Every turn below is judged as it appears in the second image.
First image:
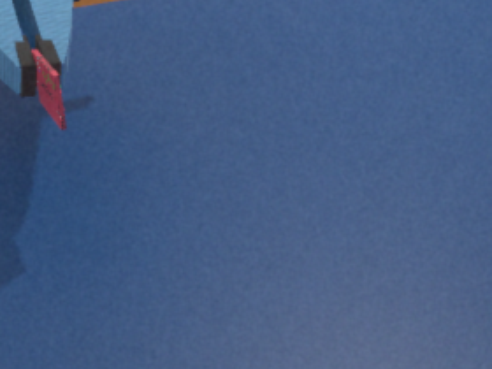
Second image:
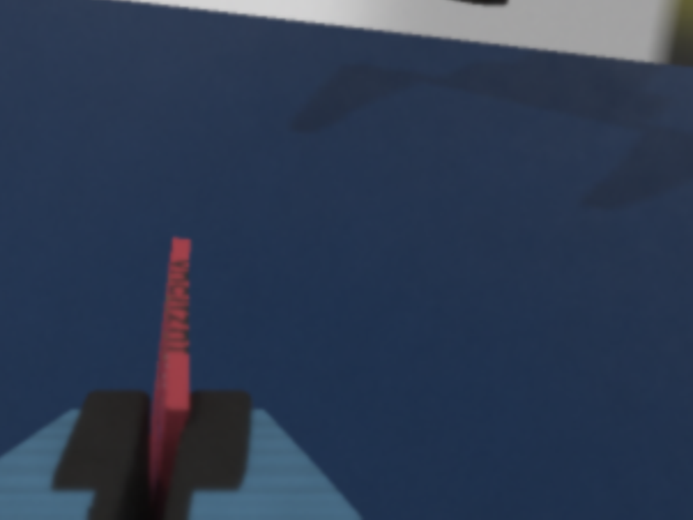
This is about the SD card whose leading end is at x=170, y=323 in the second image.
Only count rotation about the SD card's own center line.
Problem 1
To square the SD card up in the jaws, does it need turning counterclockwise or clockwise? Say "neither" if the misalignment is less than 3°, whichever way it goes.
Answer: Counterclockwise
